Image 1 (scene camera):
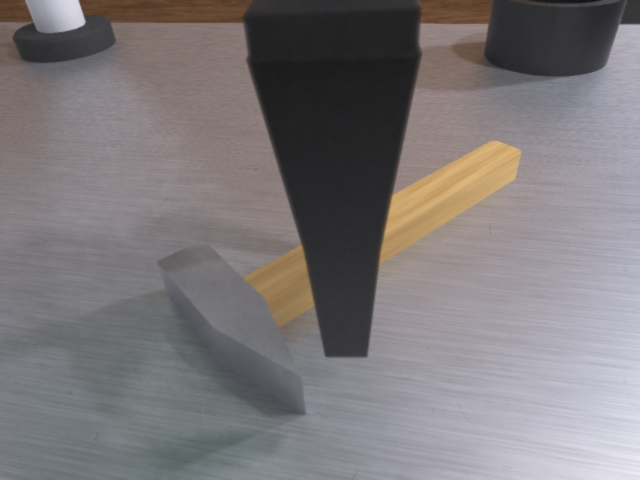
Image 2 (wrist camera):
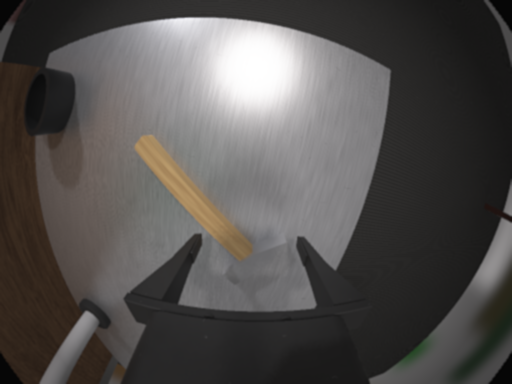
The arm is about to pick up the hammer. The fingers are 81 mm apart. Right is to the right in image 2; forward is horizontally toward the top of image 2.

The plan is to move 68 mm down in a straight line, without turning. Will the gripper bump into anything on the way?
Yes
